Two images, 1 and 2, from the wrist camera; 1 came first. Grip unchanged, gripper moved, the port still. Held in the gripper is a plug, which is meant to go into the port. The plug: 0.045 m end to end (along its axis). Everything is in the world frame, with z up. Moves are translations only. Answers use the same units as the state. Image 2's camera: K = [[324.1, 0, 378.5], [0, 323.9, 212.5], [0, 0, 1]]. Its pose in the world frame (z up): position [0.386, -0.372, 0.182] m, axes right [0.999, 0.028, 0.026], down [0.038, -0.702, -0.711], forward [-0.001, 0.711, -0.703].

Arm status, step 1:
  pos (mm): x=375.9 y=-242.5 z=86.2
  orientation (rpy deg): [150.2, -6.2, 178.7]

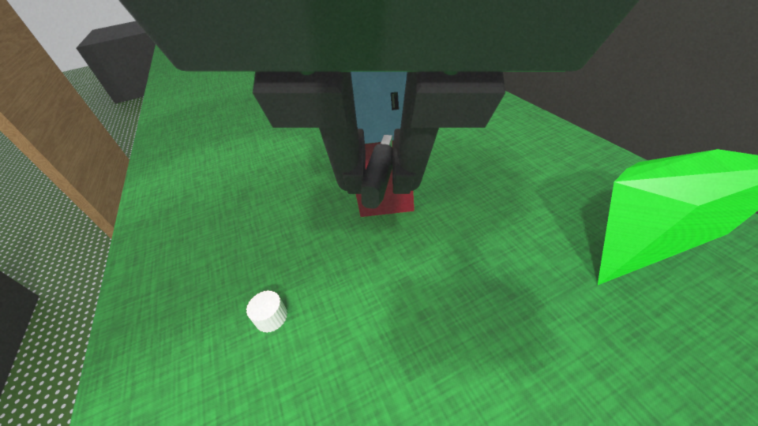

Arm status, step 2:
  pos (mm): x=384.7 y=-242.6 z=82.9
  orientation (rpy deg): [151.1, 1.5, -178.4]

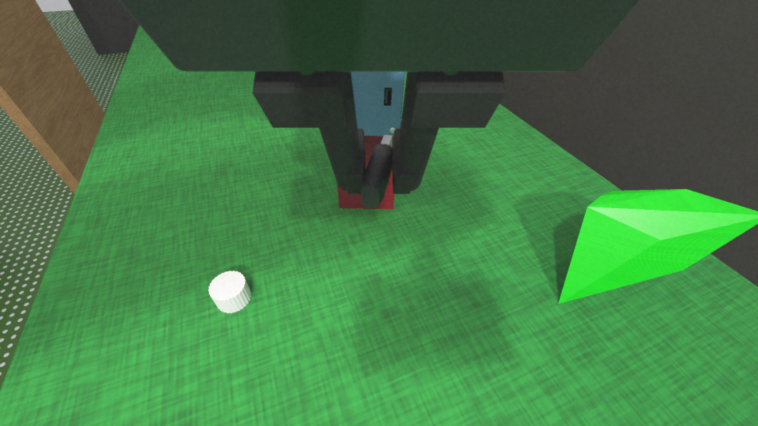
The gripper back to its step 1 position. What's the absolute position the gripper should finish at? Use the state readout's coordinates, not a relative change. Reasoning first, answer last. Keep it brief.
Now at x=384.7 y=-242.6 z=82.9
Move by x=-8.8 y=0.1 z=3.3
x: 384.7 - 8.8 = 375.9
y: -242.6 + 0.1 = -242.5
z: 82.9 + 3.3 = 86.2
So: x=375.9 y=-242.5 z=86.2
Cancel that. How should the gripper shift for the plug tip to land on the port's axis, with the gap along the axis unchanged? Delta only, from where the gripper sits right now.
x=1.0 y=0.0 z=0.5
